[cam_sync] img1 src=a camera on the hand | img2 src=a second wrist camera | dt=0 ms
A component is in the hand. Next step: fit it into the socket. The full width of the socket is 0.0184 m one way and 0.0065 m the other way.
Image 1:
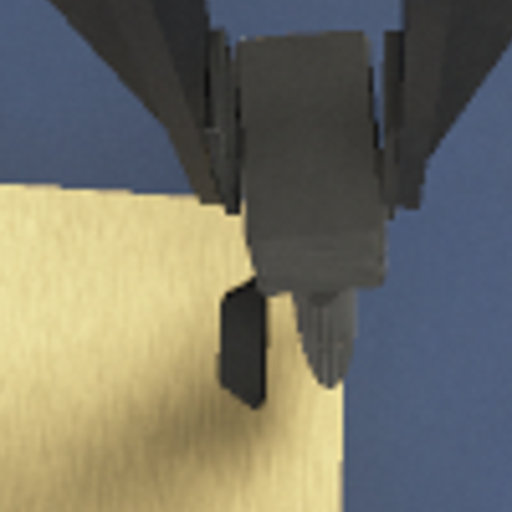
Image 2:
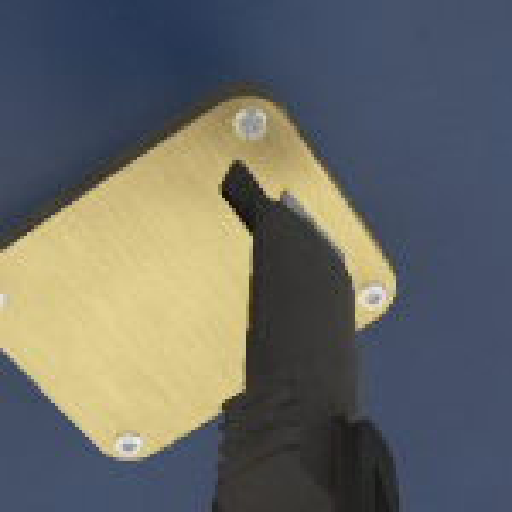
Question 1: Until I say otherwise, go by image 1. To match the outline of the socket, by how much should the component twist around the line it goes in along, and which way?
Clockwise, 6°.
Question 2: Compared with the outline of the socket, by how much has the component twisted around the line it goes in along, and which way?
Anticlockwise, 6°.
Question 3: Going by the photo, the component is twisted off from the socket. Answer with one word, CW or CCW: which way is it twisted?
CCW
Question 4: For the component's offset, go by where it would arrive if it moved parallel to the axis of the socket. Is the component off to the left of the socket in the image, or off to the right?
It's off to the right.
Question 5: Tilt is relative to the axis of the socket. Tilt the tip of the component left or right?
Left
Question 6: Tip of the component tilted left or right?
Right
